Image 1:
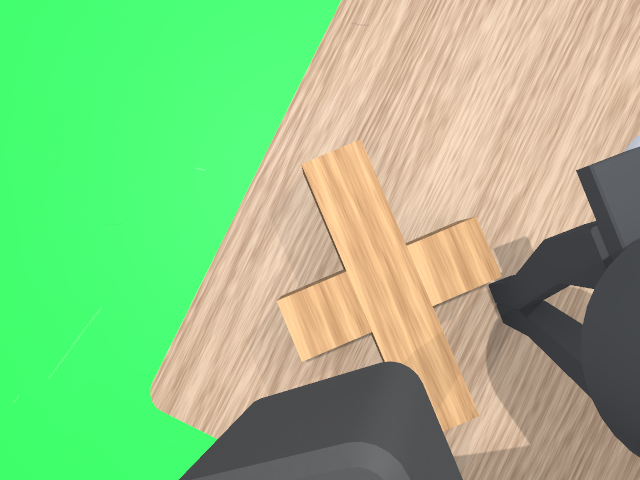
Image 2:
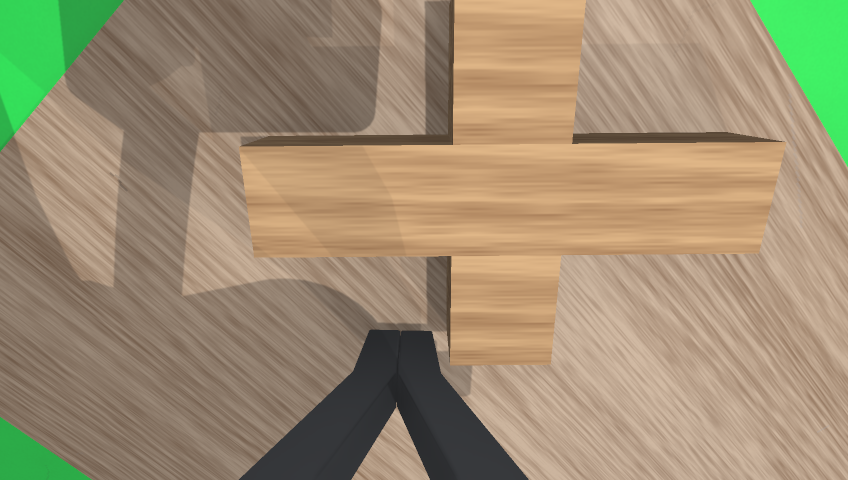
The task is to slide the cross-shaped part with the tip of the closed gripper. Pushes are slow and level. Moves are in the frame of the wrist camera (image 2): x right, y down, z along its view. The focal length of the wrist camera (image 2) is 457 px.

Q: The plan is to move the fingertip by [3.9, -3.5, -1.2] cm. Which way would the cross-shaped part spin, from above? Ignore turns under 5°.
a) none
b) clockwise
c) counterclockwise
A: c

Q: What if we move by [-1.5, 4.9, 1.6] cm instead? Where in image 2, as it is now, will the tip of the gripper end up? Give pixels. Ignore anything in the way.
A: [359, 475]
